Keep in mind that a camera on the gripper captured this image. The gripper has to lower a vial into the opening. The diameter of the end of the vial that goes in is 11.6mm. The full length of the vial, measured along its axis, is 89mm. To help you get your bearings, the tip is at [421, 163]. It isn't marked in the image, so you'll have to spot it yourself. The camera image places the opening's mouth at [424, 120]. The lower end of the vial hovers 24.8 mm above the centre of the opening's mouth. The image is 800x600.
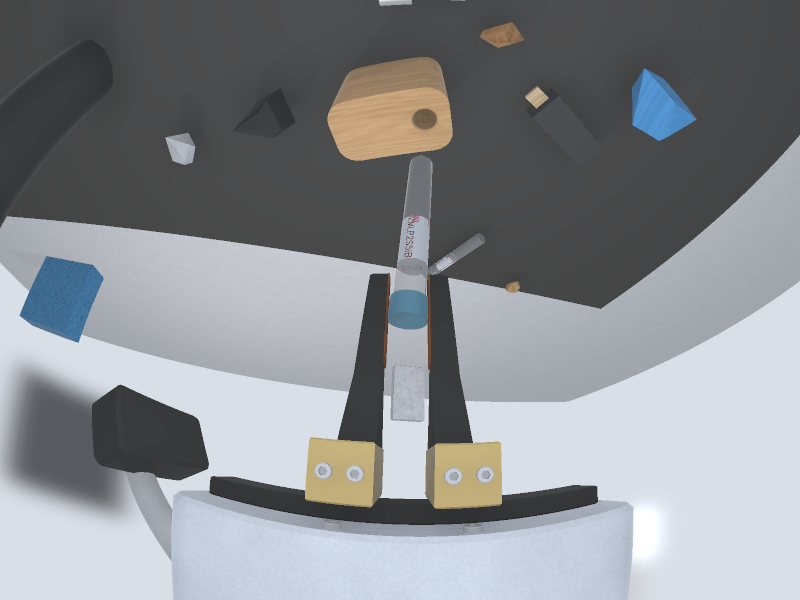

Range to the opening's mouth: 18.2 cm
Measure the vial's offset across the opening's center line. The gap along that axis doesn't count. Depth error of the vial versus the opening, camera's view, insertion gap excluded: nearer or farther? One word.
farther
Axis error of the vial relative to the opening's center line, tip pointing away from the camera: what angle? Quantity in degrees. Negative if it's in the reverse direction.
0
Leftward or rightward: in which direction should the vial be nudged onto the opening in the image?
Rightward
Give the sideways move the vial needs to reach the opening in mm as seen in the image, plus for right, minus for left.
+2.9 mm
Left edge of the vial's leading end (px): [411, 163]
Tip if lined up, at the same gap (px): [426, 143]
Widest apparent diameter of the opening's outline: 24 px
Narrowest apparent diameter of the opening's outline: 20 px
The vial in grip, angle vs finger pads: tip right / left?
Right
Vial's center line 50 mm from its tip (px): [415, 235]
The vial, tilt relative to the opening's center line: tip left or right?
Right
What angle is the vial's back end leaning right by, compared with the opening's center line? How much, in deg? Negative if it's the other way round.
-4
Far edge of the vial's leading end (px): [421, 171]
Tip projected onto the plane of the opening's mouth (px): [420, 139]
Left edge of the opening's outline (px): [412, 120]
